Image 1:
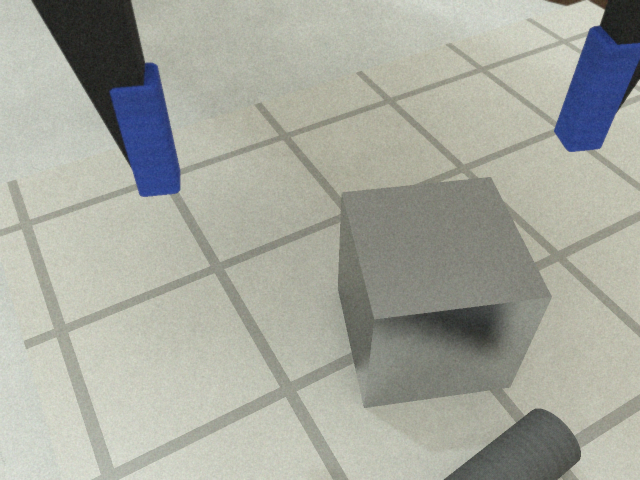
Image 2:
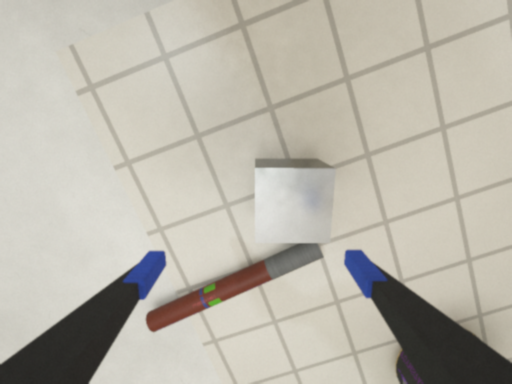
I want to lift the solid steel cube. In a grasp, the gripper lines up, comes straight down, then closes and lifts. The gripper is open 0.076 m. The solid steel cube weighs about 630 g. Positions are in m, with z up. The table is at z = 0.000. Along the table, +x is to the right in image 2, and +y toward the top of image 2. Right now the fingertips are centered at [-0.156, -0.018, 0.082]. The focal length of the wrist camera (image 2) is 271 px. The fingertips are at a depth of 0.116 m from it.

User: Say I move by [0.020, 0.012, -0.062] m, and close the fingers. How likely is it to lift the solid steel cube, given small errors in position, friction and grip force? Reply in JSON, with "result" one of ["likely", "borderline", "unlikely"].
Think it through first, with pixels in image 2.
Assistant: Open fingertips: [226, 194] and [345, 194]
Their height above the table: 0.020 m
Way in: clear.
The fingers overlap it by 0.023 m from their tips.
Width at the pads: 0.042 m
Once gripped, the pads press on it head-on.
Weight: about 630 g
Center of mass: [289, 196], 0.001 m horizontally from the middle of where it's gripped
The pads can hold that.
Answer: {"result": "likely"}

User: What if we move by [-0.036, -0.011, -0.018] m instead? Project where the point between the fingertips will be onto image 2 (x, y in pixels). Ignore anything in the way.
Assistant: [182, 260]

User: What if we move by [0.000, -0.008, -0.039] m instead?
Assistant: [256, 238]

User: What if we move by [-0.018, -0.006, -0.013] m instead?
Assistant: [217, 255]

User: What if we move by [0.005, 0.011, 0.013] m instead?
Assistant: [269, 247]

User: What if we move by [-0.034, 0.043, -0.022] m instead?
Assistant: [181, 152]

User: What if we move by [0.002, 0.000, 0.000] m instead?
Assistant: [260, 257]

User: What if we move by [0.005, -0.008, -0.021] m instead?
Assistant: [264, 252]
